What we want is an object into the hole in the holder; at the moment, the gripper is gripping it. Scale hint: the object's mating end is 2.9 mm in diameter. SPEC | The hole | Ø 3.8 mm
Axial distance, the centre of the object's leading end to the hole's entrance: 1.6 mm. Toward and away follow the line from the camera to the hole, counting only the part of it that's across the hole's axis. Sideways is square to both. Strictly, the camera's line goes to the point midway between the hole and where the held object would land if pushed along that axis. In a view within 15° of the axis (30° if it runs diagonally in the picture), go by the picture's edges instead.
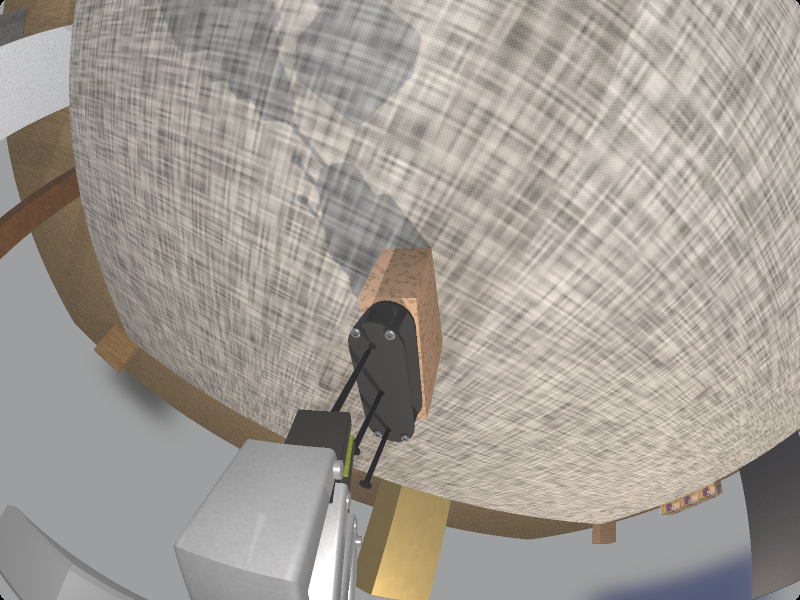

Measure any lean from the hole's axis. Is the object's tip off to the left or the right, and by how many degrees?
The left, 1.9°

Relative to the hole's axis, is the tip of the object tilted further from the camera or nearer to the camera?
Nearer

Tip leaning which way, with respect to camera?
Toward the camera.
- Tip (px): (370, 347)
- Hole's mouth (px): (372, 346)
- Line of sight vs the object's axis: 44.2 degrees
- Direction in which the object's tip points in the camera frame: [0.27, -0.49, 0.83]
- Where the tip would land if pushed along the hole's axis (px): (371, 345)
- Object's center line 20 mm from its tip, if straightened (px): (353, 374)
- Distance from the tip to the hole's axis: 0.5 mm
